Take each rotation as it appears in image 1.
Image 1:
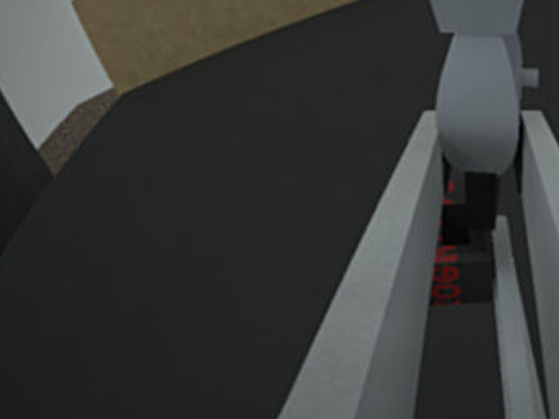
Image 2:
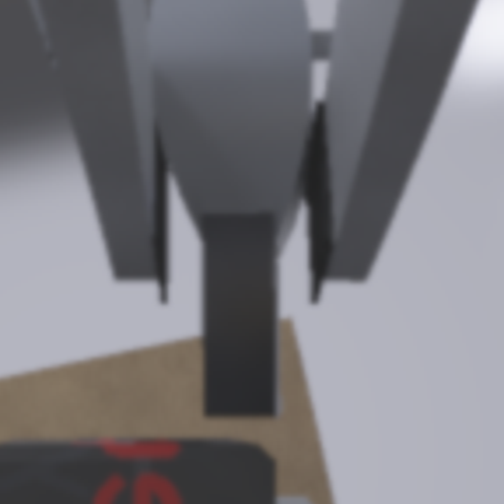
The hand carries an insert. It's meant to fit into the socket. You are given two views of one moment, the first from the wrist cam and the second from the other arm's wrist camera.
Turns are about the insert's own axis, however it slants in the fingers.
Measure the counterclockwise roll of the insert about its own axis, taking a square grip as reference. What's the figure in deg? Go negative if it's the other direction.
-6
